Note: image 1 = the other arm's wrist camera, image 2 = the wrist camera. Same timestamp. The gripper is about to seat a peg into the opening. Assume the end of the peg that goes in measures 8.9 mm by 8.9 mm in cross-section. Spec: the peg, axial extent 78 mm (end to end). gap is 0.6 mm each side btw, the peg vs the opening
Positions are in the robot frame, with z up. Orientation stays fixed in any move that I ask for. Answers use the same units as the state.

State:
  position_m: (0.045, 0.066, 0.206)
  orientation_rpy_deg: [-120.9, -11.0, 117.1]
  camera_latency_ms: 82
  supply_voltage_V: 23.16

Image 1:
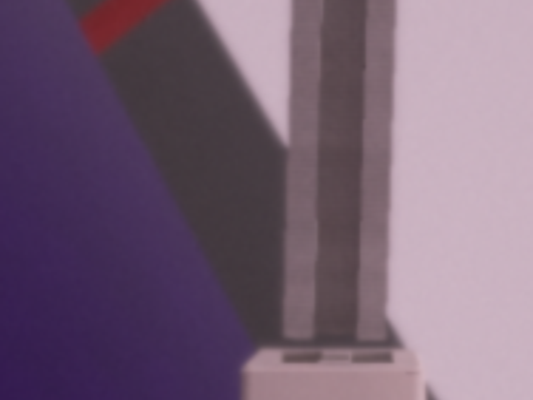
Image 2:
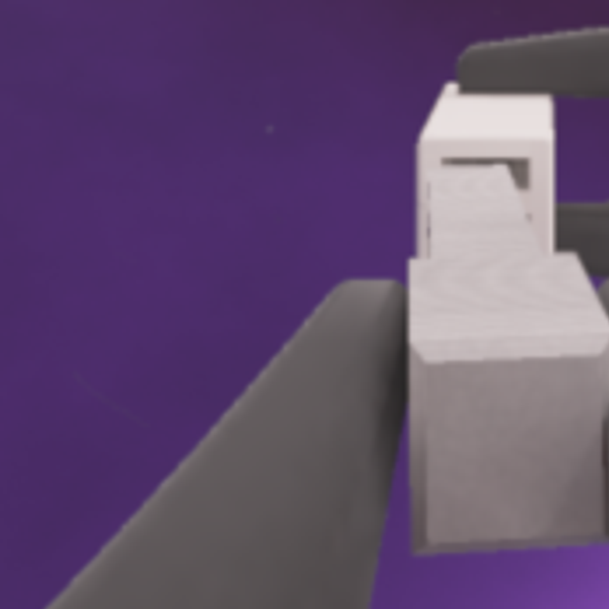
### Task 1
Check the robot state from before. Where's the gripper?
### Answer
(0.045, 0.066, 0.206)
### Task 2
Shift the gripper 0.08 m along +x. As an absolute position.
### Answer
(0.125, 0.066, 0.206)
